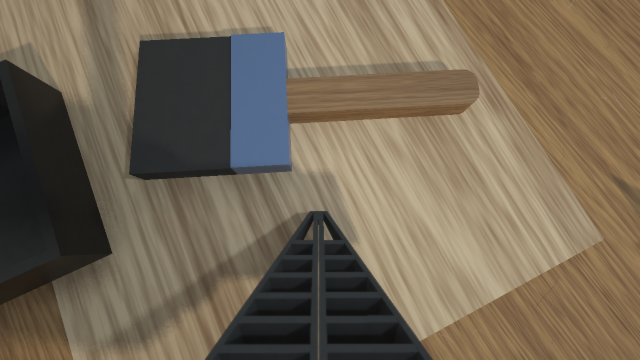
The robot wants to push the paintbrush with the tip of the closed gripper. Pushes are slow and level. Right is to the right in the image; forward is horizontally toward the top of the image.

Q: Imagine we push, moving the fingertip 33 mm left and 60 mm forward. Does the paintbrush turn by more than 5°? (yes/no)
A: yes
